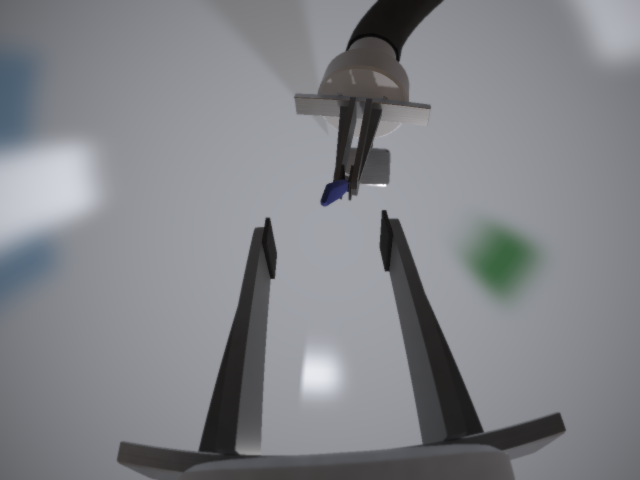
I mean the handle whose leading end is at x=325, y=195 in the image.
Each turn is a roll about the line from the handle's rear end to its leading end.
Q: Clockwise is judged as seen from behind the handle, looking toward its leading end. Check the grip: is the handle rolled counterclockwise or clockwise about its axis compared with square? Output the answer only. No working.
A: counterclockwise
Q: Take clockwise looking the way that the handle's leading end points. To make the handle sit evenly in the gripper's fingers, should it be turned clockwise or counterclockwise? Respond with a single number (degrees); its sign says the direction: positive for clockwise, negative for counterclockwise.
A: +15
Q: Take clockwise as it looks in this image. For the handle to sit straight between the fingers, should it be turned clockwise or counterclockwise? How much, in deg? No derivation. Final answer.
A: 15° counterclockwise
